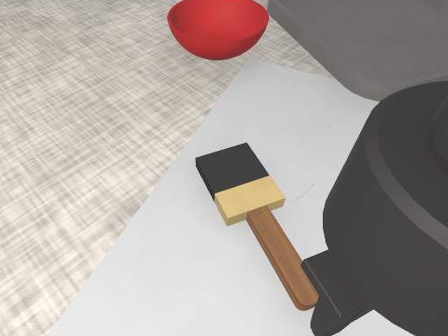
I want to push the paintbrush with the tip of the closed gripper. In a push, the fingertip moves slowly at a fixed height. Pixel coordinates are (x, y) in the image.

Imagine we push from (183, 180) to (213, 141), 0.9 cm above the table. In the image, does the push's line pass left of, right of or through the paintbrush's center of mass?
Left of it

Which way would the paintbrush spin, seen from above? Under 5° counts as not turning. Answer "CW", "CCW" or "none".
CW
